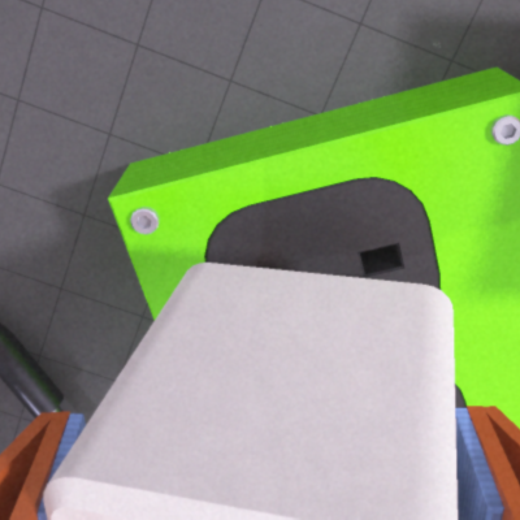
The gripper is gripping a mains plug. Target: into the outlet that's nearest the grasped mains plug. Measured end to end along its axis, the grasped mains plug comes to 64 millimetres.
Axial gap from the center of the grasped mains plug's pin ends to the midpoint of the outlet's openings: 3.2 mm

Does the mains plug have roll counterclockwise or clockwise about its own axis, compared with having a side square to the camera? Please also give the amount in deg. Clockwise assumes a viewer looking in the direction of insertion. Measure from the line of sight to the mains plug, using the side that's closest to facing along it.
13° counterclockwise
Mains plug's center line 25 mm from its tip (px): [304, 369]
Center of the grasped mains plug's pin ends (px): [328, 283]
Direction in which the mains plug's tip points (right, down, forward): [0.24, -0.42, 0.87]

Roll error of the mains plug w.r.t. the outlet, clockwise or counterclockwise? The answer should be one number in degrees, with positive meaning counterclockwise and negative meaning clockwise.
-14

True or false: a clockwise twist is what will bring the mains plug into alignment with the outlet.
False

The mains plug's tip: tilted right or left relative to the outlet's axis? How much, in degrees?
13° right
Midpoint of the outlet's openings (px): [323, 273]
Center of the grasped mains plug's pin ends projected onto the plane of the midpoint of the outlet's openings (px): [327, 274]
